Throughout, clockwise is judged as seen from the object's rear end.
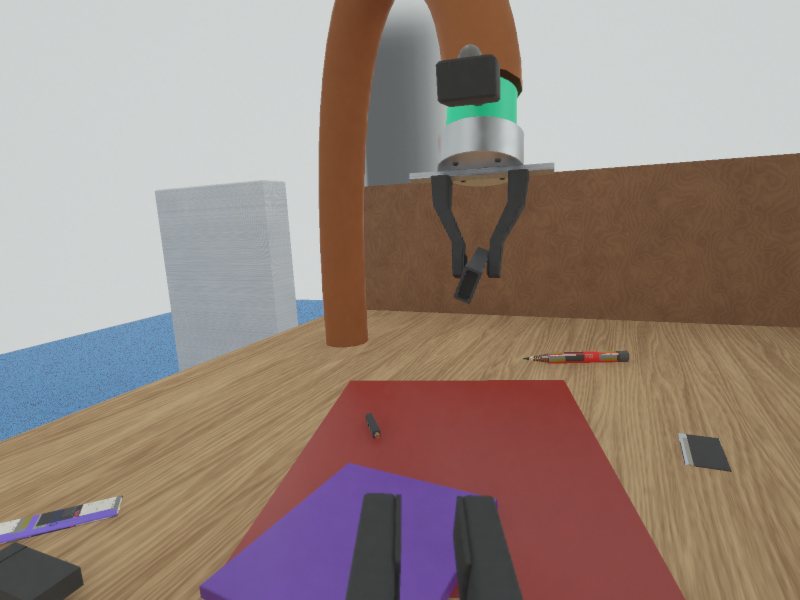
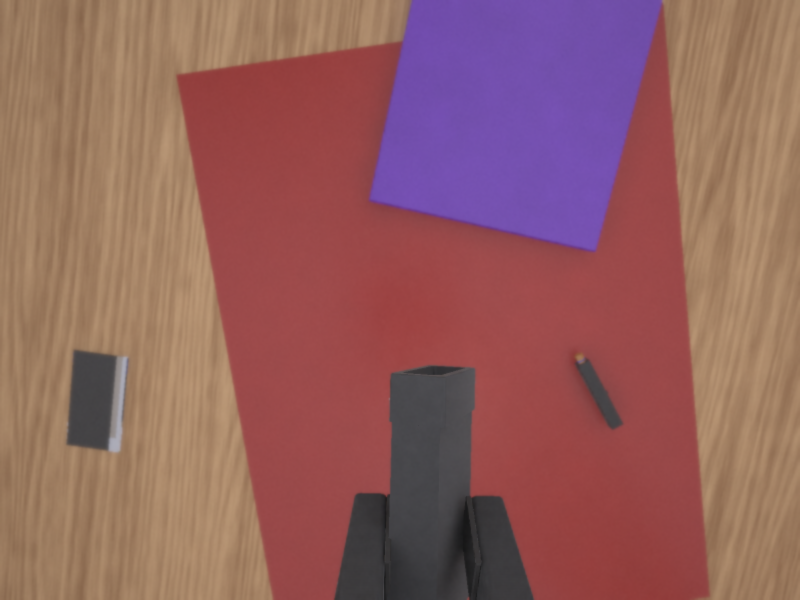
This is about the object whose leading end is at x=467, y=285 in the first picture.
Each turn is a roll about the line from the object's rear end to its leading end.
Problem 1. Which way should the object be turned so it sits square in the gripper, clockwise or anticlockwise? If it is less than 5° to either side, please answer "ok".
clockwise
